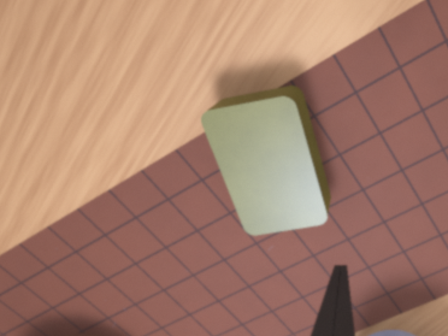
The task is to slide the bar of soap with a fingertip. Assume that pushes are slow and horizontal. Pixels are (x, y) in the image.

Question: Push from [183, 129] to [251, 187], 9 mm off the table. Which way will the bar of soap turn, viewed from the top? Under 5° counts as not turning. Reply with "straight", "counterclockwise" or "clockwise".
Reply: counterclockwise
